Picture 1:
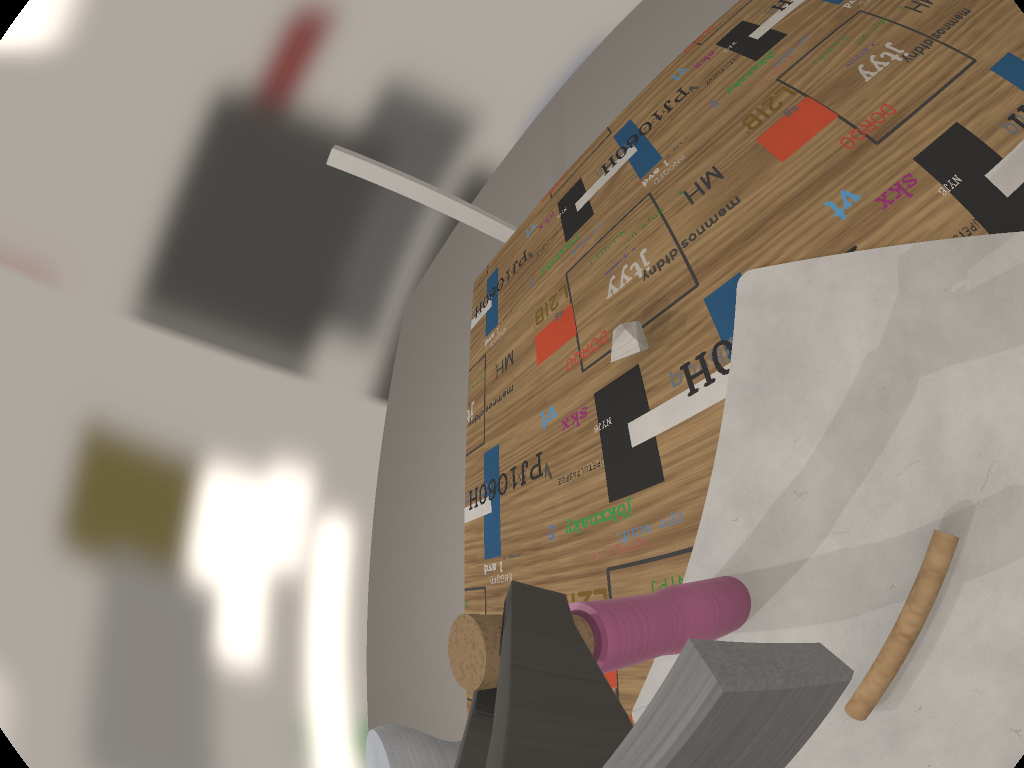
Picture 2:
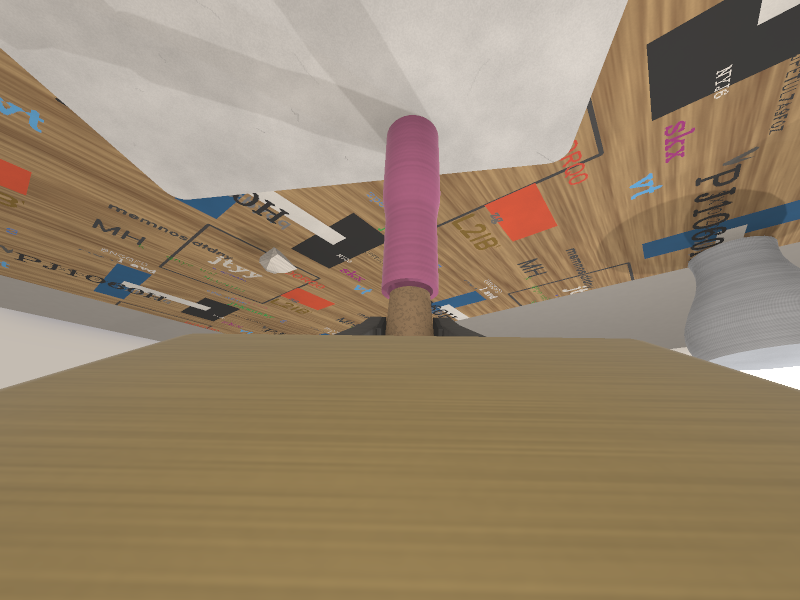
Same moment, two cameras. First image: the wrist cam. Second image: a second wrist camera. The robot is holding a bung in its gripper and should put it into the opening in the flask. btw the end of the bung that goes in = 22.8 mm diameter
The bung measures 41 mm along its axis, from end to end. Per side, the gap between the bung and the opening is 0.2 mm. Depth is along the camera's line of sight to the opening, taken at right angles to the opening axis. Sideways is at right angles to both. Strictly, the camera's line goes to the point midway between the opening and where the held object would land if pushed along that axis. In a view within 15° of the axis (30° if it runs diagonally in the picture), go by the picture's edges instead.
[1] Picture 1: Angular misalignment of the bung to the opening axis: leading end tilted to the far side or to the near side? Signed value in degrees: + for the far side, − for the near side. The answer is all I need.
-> -0.3
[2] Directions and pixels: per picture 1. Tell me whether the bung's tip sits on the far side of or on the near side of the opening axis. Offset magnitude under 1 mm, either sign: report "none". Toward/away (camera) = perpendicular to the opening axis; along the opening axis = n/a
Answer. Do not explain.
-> none
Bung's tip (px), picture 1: (573,641)
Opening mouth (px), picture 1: (577,640)
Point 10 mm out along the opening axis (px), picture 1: (555,644)
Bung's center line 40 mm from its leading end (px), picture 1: (469,652)
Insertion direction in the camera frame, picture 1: [0.82, 0.28, 0.49]
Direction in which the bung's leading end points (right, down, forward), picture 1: [0.82, 0.28, 0.49]
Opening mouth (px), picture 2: (409,291)
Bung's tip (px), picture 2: (409,295)
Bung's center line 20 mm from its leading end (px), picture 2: (409,333)
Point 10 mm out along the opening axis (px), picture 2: (409,310)
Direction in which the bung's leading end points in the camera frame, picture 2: [0.02, -0.91, 0.42]
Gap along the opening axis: 2 mm
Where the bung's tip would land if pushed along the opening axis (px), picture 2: (409,291)
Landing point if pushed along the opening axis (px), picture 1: (577,640)
